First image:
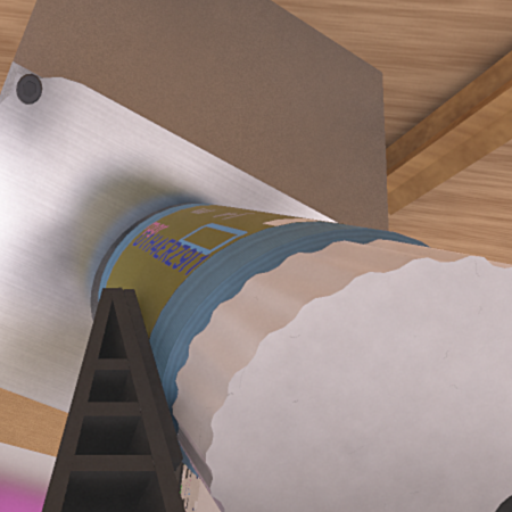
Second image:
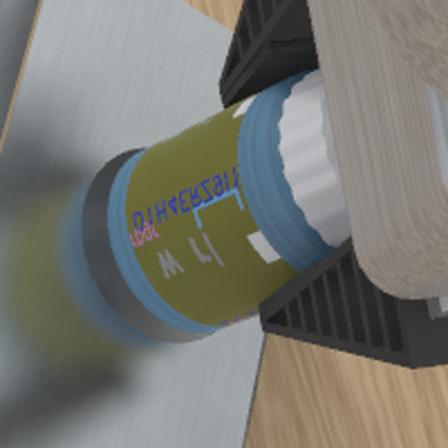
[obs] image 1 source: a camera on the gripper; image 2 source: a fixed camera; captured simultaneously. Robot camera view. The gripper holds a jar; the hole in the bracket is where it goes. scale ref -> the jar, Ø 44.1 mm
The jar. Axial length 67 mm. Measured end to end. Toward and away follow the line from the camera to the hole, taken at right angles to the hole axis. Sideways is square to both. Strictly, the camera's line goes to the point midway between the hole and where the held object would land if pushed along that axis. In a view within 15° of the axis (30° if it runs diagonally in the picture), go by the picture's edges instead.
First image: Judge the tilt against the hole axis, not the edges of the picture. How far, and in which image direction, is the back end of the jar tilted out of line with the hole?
1.6° to the left

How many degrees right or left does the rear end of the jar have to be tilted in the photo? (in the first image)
1.6° right.

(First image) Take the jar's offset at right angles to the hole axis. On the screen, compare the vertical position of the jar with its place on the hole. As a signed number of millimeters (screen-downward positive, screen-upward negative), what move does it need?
+1.2 mm

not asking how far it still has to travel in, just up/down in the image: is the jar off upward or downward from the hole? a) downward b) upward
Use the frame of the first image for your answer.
b

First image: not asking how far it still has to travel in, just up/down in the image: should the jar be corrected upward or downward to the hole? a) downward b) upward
a

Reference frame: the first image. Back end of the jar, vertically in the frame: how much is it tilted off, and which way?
5.0°, up
